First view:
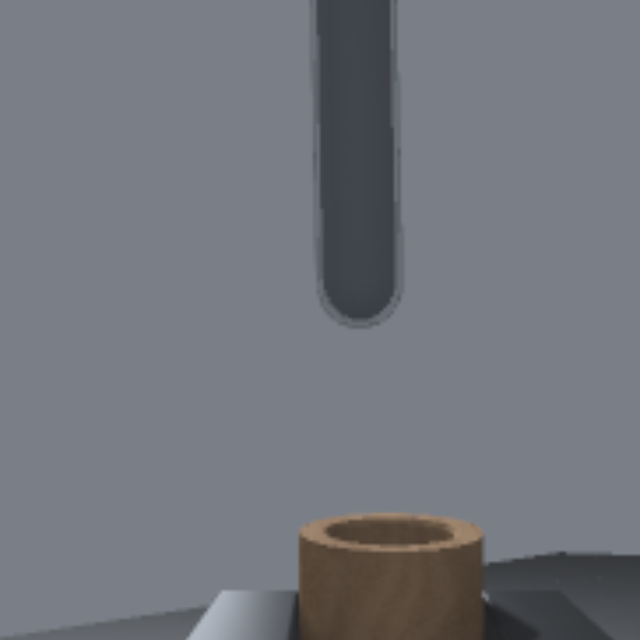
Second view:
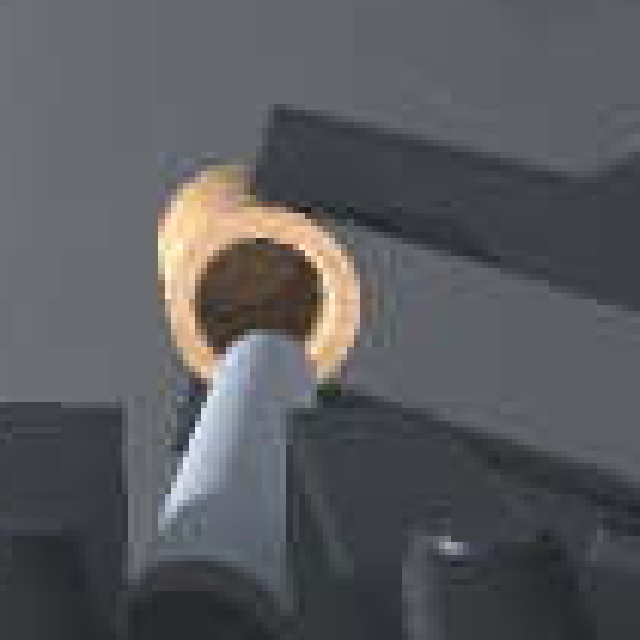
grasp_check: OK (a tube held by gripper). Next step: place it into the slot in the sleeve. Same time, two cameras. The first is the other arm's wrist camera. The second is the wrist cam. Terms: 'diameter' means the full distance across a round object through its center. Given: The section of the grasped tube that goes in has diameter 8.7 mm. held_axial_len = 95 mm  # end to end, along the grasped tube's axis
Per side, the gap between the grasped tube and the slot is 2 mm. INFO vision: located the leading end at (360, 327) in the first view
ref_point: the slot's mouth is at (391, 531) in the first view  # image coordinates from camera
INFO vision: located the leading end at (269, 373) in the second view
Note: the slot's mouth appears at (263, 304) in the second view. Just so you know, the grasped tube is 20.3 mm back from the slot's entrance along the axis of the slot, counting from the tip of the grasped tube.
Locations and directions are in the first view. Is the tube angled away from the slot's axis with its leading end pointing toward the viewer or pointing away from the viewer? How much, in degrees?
6° toward

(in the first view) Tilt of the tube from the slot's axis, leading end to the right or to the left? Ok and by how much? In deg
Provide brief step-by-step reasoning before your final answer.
Leading end at (360, 327)
30 mm back along its center line: (353, 26)
If it were straight, that would be at (360, 20)
The difference has a component of 7.2 px to the left
At about 10.09 px/mm, that's 7.2 / 10.09 = 0.7 mm
Its back end leans asin(0.7 / 30) = 1° that way, so its leading end points to the right
So: 1° right

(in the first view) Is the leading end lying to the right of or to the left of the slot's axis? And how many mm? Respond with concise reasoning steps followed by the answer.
Leading end at (360, 327), slot at (391, 531)
Gap along the axis ≈ 20.3 mm
Pushed straight in, it lands at (360, 531)
Its miss has a component of 31.3 px to the left
Scale that way ≈ 10.0 px/mm
Offset = 31.3 / 10.0 = 3.1 mm
So: 3.1 mm left

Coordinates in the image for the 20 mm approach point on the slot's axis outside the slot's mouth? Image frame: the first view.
(392, 330)

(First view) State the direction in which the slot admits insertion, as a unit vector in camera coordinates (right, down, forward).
[0.00, 1.00, 0.06]

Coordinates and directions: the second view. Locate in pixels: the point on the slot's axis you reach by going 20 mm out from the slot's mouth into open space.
(277, 338)

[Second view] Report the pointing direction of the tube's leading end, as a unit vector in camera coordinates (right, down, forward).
[0.17, 0.00, 0.99]

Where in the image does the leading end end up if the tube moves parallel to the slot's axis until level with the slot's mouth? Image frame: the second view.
(256, 336)
